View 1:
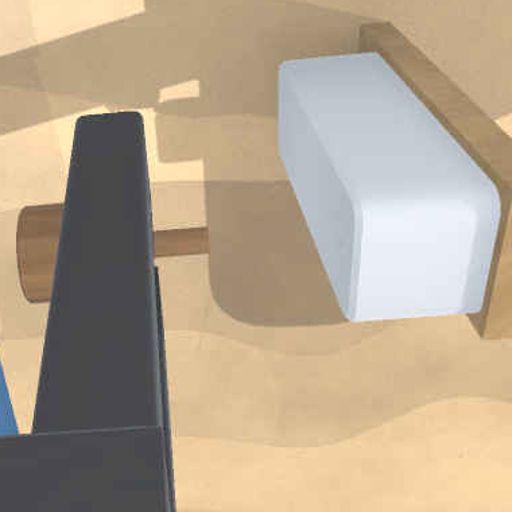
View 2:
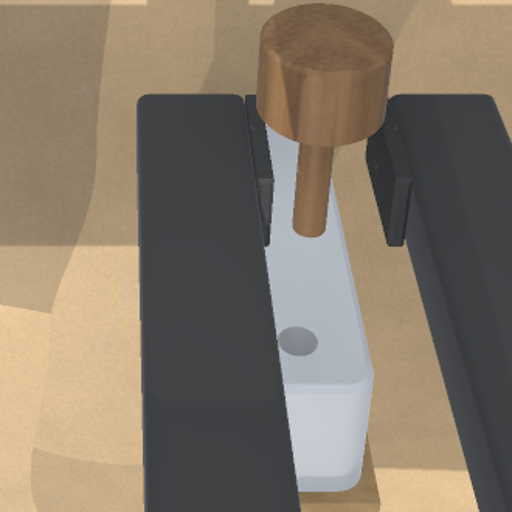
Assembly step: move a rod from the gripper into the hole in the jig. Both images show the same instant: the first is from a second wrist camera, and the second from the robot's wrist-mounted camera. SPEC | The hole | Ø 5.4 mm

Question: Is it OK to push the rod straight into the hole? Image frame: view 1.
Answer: Yes. It's lined up and straight, so push it straight in.
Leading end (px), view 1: (208, 240)
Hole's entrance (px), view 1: (338, 229)
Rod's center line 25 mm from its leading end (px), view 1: (52, 252)
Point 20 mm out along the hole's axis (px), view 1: (211, 239)
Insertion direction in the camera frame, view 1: [0.99, -0.09, -0.05]
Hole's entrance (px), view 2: (297, 341)
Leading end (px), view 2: (308, 226)
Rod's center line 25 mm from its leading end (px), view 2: (324, 66)
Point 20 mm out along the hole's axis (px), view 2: (308, 229)
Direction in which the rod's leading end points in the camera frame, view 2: [0.00, 0.87, 0.50]
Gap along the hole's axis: 20.6 mm
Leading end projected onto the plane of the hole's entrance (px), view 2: (298, 341)
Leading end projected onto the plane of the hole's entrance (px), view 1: (338, 229)
